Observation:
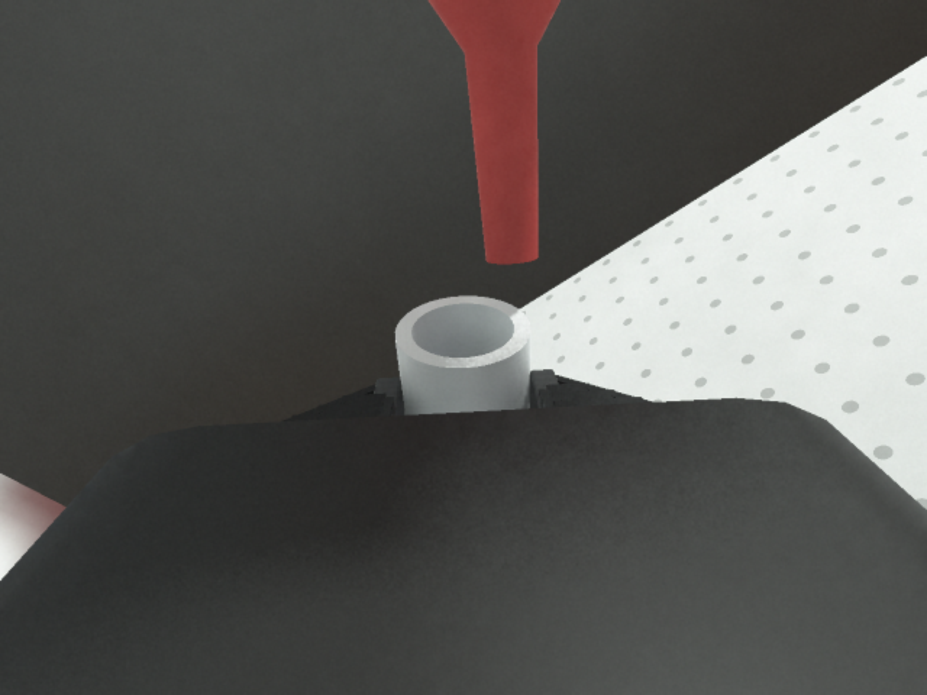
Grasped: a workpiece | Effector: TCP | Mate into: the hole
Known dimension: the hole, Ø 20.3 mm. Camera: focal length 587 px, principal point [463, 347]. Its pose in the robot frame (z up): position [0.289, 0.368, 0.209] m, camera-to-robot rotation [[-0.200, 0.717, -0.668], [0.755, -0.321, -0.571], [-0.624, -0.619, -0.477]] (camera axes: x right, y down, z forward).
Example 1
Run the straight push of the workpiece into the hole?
No. Tilt the workpiece's rear end 3 degrees to the right and 14 degrees toward the viewer, pivoting on its tip. Move the workpiece 10.1 mm to the left and 10.7 mm toward the viewer. Then push it straight in.

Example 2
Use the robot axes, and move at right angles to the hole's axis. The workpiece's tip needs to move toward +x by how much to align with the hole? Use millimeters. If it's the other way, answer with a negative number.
12.2

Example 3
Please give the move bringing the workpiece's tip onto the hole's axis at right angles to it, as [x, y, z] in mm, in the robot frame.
[12.2, -5.0, 6.7]

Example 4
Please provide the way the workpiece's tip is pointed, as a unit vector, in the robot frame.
[0.43, -0.43, -0.79]

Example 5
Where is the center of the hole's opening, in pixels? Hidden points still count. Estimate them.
[462, 328]

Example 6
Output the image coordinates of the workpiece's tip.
[512, 258]

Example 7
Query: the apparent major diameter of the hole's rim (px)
103 px

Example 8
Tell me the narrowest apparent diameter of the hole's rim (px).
54 px

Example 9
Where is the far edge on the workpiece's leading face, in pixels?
[511, 253]

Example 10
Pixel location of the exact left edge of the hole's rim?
[411, 329]

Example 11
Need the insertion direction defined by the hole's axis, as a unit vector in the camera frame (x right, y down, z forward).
[0.04, 0.83, 0.55]

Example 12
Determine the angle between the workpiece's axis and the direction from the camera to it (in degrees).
79 degrees

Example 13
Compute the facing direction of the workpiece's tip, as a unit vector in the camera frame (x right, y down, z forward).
[0.08, 0.94, 0.33]

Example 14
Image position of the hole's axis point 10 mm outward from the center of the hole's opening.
[460, 283]

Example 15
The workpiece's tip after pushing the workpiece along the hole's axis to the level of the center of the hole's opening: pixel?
[512, 300]

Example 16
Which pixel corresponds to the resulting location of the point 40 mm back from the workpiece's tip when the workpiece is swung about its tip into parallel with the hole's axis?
[512, 35]

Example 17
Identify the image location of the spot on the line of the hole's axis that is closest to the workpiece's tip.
[460, 284]

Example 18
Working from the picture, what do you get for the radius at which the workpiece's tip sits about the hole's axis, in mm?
14.8 mm
